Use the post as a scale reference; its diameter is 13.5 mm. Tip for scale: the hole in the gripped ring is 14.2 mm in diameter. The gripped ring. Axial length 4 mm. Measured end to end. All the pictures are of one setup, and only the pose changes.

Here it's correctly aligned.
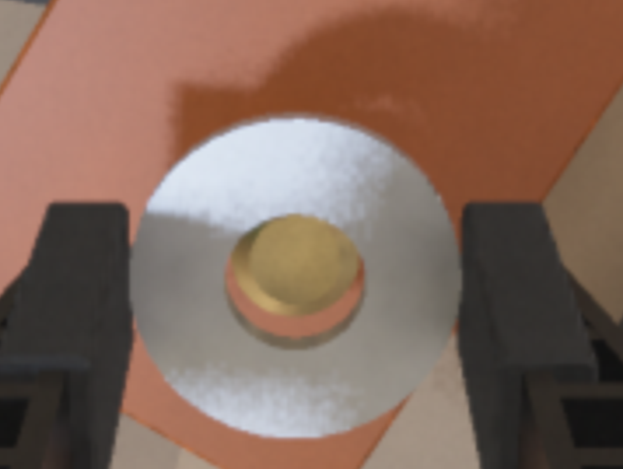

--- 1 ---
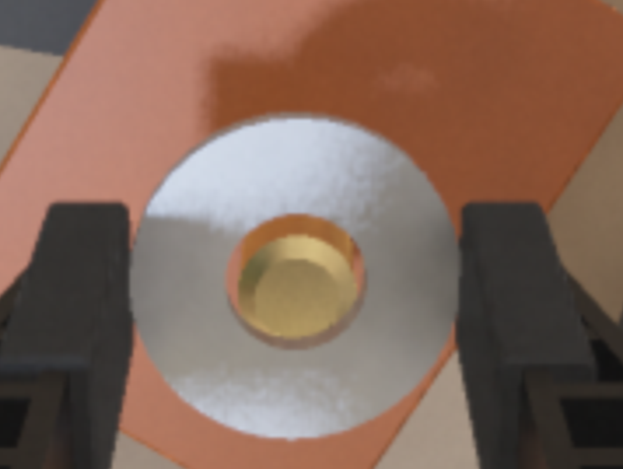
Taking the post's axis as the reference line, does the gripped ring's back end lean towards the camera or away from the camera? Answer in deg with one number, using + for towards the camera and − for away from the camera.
0
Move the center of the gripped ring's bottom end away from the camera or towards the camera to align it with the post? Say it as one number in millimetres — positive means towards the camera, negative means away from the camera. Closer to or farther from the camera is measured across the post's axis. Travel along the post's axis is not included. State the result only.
-7.7
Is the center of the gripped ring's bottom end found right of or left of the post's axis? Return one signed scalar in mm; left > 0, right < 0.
0.3
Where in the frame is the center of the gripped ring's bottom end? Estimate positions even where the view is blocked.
(293, 271)
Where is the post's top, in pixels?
(296, 299)
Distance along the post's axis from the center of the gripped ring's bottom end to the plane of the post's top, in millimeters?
15.2 mm

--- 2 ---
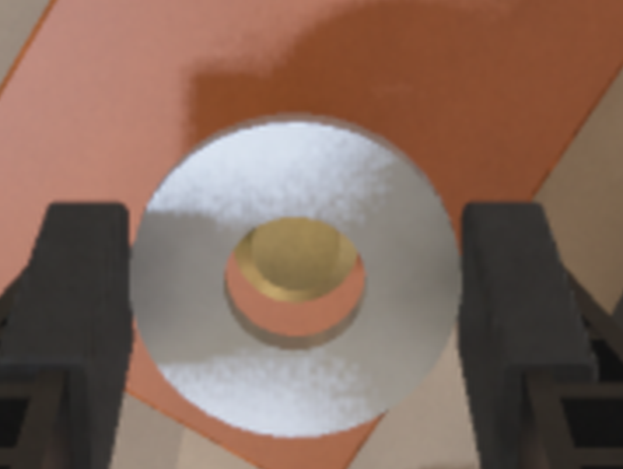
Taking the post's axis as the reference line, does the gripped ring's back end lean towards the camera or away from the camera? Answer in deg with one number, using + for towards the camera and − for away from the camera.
-1
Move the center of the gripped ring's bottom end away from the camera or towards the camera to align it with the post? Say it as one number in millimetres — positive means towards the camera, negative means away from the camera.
0.0
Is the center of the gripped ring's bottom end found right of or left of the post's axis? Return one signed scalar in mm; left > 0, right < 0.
0.0
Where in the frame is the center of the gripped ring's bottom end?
(295, 270)
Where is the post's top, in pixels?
(295, 248)
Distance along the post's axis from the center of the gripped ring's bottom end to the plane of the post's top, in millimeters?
7.6 mm

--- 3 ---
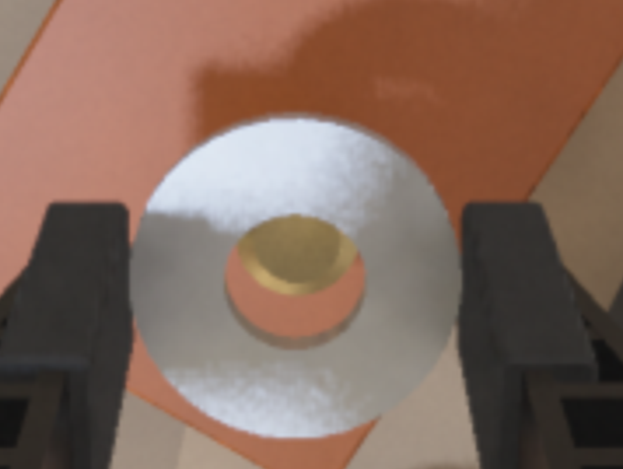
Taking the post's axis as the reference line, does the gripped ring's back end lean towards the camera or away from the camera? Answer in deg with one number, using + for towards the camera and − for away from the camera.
0
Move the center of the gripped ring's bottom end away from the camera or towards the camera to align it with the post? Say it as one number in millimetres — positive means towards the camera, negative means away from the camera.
0.0
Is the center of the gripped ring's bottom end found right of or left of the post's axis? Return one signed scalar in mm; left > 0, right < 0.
0.2
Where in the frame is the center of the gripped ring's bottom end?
(295, 271)
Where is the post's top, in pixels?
(297, 241)
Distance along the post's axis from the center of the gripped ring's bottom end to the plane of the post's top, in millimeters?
10.8 mm

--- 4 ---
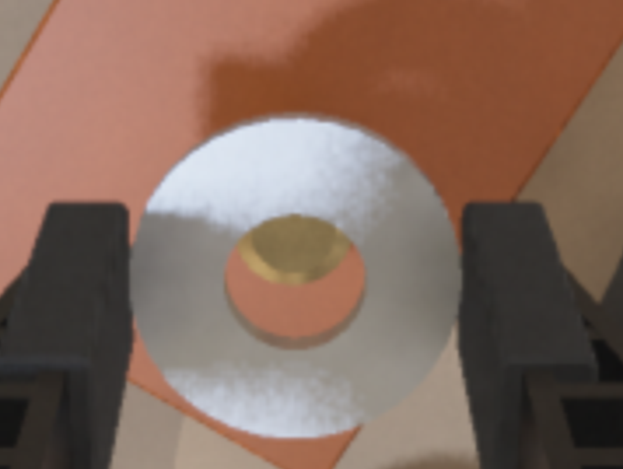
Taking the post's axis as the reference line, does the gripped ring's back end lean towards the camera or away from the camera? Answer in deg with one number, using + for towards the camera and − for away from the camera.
0
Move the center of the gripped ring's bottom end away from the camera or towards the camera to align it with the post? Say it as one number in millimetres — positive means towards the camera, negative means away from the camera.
0.1
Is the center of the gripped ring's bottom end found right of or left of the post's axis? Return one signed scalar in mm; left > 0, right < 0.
-0.2
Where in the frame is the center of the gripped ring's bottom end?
(295, 271)
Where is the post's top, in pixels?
(293, 231)
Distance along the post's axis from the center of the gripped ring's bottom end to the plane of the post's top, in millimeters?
14.4 mm

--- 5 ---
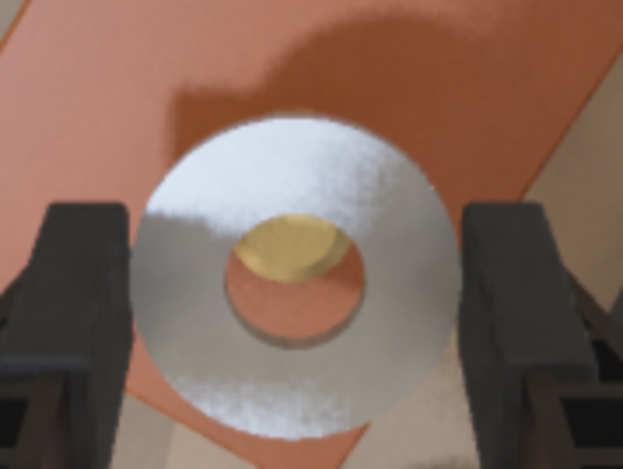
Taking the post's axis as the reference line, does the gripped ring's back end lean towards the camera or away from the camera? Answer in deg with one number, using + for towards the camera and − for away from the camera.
1
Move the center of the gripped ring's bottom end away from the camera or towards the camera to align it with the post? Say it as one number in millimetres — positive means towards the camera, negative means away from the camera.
4.1
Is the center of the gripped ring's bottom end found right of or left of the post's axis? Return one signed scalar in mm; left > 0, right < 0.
-0.5
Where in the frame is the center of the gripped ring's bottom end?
(295, 271)
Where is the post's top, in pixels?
(290, 225)
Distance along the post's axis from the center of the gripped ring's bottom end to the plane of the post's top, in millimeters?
2.7 mm
